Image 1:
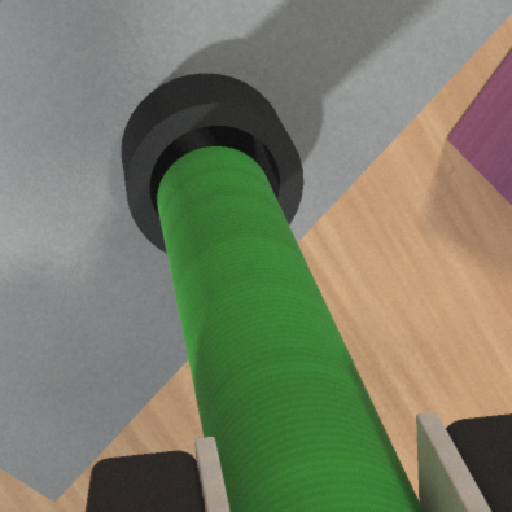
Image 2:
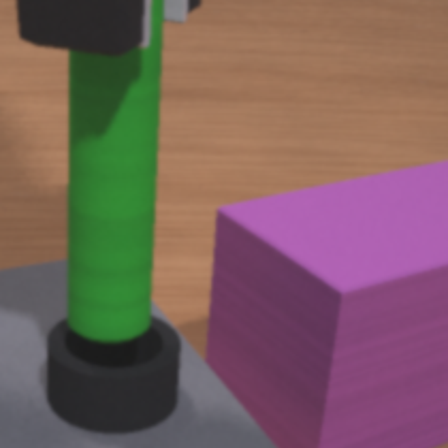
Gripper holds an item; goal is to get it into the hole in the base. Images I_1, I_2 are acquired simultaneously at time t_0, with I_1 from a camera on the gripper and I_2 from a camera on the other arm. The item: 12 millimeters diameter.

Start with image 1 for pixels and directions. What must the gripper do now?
It's lined up and straight, so push it straight in.
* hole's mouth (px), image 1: (214, 186)
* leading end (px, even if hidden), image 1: (212, 193)
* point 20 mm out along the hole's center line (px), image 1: (248, 286)
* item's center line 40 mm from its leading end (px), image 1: (303, 470)
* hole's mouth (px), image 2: (113, 341)
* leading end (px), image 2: (108, 325)
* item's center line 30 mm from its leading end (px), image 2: (113, 130)
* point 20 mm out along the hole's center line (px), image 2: (117, 216)
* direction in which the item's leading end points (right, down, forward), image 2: [-0.01, 0.82, 0.57]
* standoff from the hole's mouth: 3 mm
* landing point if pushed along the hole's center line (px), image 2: (108, 342)
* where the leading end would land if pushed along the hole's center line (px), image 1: (208, 182)
